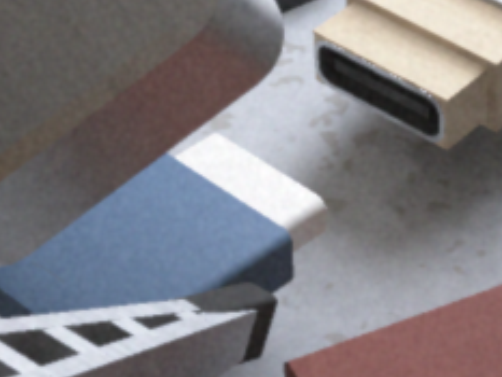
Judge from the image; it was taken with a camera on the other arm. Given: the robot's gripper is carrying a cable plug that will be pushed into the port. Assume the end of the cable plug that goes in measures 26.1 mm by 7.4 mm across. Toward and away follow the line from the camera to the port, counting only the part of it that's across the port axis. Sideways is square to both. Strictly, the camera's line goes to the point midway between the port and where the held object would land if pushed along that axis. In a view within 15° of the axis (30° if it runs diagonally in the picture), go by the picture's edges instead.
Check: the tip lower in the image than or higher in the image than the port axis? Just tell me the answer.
lower
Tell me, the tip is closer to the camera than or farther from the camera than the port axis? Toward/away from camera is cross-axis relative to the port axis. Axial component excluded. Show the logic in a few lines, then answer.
Tip at (268, 182), port at (378, 90)
Gap along the axis ≈ 28.2 mm
Pushed straight in, it lands at (385, 94)
Its miss has a component of 3.8 px closer to the camera
Scale that way ≈ 3.43 px/mm
Offset = 3.8 / 3.43 = 1.1 mm
=> closer
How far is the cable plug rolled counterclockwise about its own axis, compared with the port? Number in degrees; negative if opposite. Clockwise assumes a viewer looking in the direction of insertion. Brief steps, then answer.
Across its tip, its midline runs from (211, 146) to (327, 219)
Matched to the port, that would run from (211, 146) to (327, 219)
So it's rolled about 0°
=> 0
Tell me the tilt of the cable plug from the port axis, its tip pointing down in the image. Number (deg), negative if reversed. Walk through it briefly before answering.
Tip at (268, 182)
30 mm back along its center line: (121, 273)
If it were straight, that would be at (128, 287)
The difference has a component of 15.6 px up in the image
At about 6.74 px/mm, that's 15.6 / 6.74 = 2.3 mm
Its tail end leans asin(2.3 / 30) = 4° that way, so its tip points down in the image
=> 4
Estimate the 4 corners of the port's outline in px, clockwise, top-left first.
(317, 40), (439, 104), (440, 141), (319, 78)
